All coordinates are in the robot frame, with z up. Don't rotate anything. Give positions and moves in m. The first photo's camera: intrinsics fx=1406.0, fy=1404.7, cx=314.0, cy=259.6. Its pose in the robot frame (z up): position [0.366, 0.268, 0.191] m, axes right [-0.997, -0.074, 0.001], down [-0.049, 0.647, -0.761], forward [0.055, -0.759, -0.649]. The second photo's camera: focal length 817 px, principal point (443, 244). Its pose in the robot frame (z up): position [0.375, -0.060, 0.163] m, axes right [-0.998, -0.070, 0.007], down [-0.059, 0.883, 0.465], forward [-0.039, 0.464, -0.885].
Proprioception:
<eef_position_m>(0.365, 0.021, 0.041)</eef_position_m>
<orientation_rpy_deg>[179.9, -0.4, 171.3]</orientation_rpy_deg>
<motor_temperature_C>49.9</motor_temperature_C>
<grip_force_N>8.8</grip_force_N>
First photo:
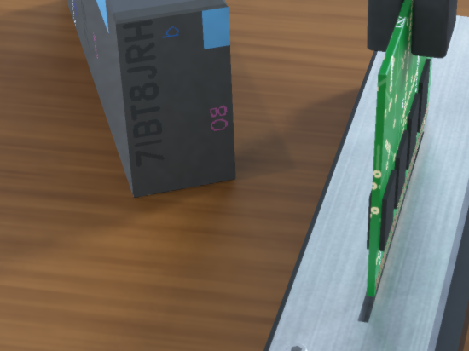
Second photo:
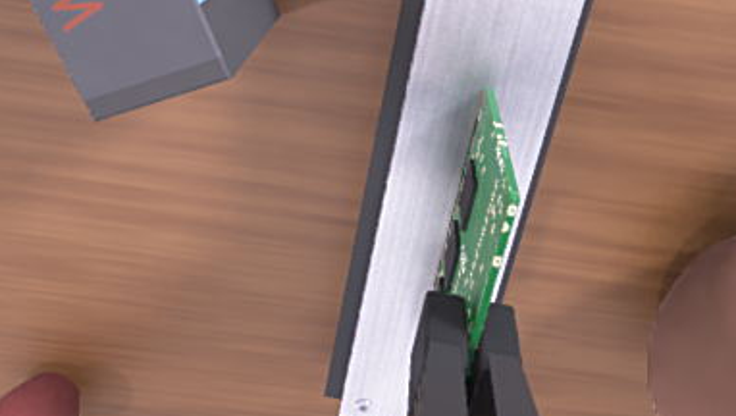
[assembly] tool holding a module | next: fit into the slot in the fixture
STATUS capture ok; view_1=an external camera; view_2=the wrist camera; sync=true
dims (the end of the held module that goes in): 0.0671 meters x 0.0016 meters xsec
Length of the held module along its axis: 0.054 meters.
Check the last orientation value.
[179.9, -0.4, 171.3]

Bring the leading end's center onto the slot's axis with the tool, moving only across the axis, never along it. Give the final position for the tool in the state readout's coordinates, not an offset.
(0.366, 0.028, 0.041)

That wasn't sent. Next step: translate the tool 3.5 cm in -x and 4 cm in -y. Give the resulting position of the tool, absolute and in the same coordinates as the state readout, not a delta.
(0.330, -0.019, 0.041)
